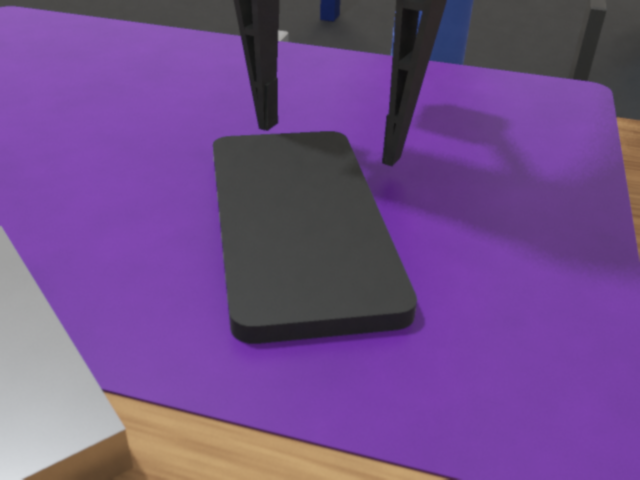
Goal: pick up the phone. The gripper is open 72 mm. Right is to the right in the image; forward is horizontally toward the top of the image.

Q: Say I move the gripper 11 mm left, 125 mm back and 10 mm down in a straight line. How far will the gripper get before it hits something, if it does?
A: About 7 mm
